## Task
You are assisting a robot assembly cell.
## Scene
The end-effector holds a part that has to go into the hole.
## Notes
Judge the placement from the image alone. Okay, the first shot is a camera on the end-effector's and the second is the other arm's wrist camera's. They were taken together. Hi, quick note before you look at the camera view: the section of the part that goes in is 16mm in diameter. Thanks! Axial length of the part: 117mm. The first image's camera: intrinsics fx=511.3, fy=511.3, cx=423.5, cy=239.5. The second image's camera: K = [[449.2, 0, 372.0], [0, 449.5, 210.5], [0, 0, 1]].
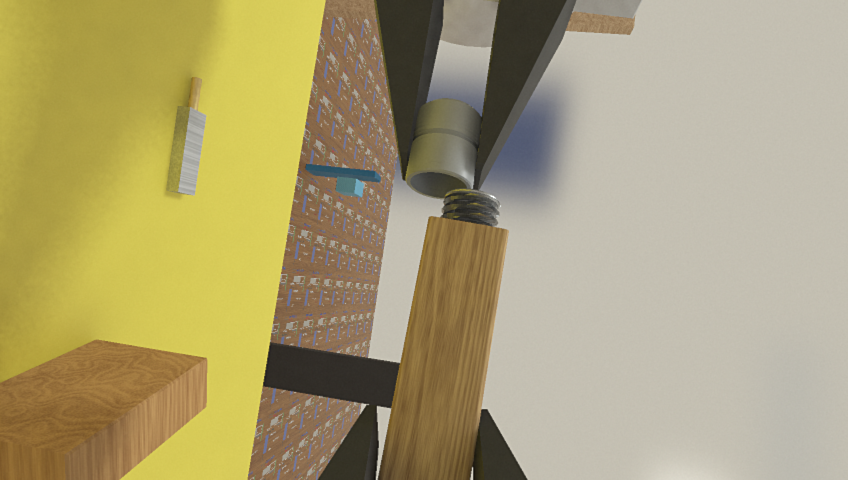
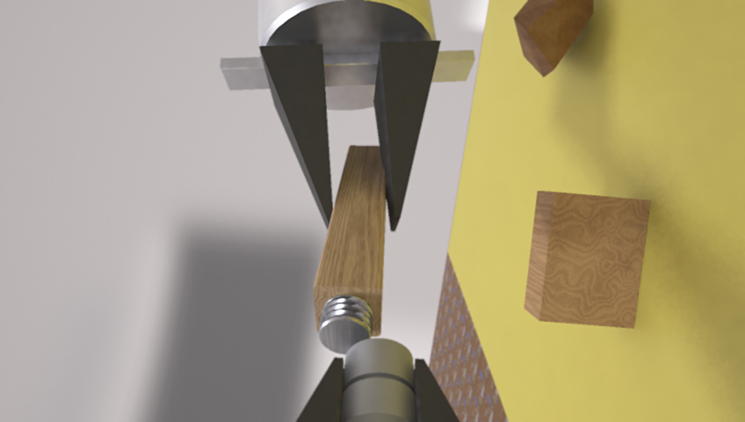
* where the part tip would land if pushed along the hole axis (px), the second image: (343,350)
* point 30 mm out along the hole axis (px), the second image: (379,286)
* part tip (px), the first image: (472,199)
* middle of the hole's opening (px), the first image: (438,185)
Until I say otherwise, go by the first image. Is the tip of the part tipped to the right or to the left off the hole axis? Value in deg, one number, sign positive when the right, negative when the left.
1.6
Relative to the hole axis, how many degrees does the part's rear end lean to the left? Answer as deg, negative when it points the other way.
1.6
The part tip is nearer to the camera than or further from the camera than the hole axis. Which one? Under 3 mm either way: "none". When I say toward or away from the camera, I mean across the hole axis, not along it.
nearer
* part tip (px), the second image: (344,337)
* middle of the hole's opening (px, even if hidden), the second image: (379,359)
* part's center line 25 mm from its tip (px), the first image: (457,287)
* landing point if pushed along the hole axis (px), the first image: (474,184)
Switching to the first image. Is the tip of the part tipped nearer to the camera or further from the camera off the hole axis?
nearer
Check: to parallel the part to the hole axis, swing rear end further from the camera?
no
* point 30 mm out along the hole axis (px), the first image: (421,286)
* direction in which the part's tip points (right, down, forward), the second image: [-0.05, 0.52, -0.85]
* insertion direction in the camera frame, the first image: [0.16, -0.93, 0.32]
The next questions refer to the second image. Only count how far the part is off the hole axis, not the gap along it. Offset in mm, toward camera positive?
3 mm
